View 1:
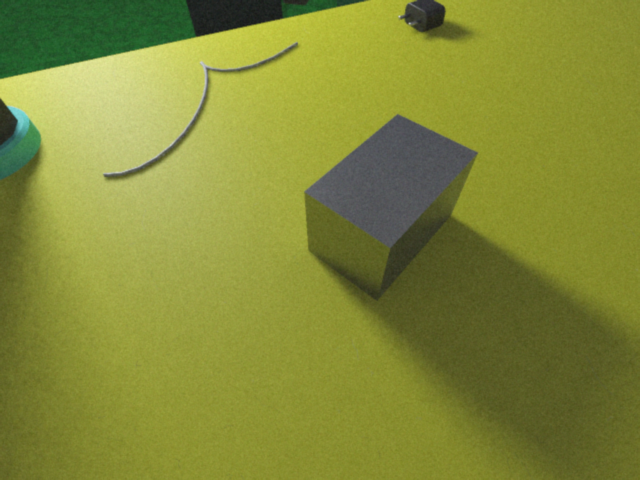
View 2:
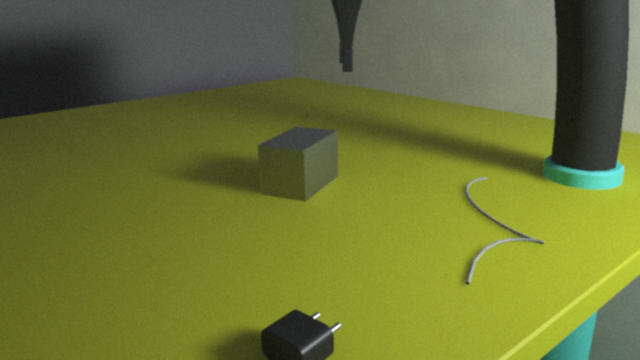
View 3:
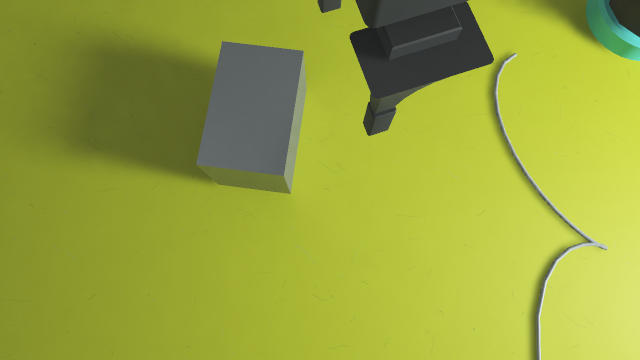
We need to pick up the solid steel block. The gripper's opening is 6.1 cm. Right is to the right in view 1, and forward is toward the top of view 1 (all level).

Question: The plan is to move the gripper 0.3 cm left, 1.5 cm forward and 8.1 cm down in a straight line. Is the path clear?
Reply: Yes
